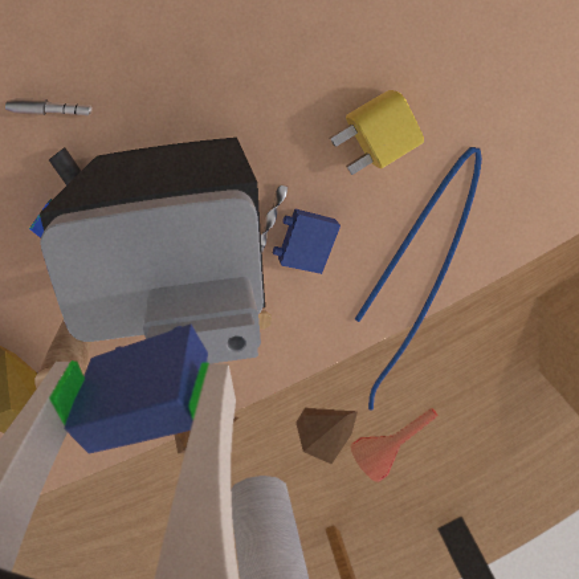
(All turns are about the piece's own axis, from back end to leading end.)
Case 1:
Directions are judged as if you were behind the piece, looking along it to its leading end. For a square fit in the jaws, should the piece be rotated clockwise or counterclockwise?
clockwise
